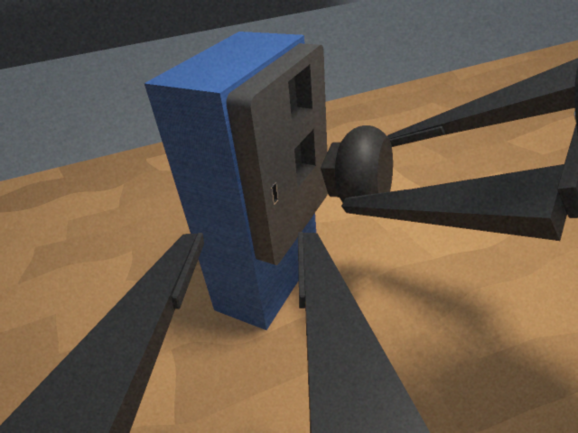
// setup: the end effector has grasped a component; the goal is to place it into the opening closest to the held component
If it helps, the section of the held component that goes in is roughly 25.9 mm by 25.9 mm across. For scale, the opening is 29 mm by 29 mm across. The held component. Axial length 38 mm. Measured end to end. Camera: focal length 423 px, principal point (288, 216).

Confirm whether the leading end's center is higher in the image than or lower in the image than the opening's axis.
lower
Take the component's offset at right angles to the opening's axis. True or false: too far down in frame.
True
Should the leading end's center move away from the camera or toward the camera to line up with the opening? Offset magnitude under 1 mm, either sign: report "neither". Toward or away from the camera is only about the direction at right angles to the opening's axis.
toward
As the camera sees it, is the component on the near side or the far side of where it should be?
the far side
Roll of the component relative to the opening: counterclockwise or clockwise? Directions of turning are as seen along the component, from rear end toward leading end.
counterclockwise
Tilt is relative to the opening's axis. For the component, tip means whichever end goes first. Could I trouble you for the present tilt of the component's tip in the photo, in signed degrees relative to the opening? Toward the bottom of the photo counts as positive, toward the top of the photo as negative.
+8°
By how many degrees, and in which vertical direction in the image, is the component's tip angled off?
8° down
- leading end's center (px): (329, 169)
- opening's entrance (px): (305, 158)
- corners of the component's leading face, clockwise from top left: (331, 143), (338, 170), (328, 195), (320, 168)
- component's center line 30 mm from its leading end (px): (374, 170)
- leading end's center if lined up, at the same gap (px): (326, 161)
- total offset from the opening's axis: 0.0107 m
